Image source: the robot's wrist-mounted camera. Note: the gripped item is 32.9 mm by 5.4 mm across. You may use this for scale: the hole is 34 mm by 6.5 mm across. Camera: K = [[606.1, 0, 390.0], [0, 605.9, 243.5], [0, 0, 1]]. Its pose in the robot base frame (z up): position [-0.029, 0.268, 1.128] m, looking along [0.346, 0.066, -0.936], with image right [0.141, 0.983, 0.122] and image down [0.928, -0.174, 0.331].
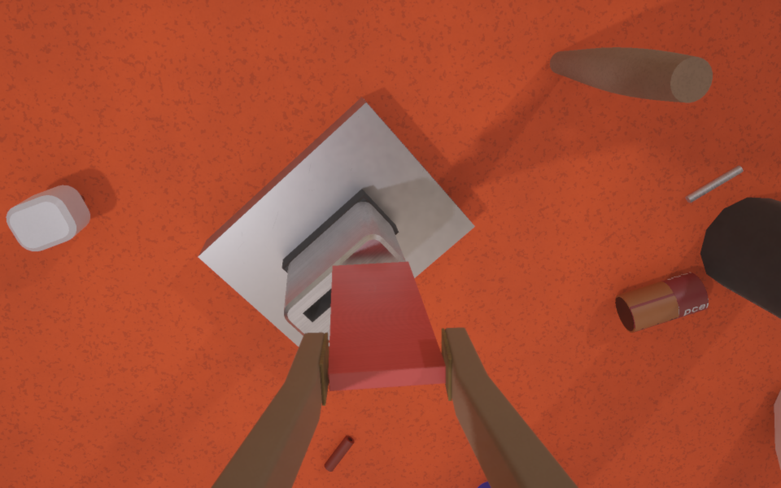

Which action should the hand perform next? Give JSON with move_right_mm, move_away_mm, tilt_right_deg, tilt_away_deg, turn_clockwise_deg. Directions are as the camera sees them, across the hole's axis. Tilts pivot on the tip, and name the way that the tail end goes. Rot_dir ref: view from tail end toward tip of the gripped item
{"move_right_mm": -17.2, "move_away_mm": 11.8, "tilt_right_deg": 2, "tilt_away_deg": 4, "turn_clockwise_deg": -40}
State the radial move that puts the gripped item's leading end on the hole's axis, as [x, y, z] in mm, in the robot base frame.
[11.6, -17.3, 0.0]
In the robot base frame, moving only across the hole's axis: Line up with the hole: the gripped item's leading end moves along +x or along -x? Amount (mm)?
+x, 11.6 mm
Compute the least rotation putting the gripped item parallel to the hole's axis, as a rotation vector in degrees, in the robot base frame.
[-2, 4, 0]
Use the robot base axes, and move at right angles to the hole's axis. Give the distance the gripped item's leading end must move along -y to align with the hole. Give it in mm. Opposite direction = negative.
17.3
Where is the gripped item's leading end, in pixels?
(370, 269)
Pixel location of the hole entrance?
(335, 293)
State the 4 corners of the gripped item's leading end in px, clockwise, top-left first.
(332, 265), (408, 261), (408, 273), (333, 277)
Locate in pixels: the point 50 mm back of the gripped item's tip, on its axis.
(377, 313)
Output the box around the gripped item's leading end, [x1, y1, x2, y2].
[332, 261, 408, 277]
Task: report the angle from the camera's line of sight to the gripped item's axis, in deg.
19°
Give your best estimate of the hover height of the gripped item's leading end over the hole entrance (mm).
7.1 mm
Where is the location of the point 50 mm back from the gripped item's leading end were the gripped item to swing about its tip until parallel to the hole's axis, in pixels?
(383, 321)
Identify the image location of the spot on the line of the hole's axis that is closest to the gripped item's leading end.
(335, 300)
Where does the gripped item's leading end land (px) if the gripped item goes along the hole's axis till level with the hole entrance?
(369, 263)
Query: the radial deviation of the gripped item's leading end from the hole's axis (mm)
20.9 mm
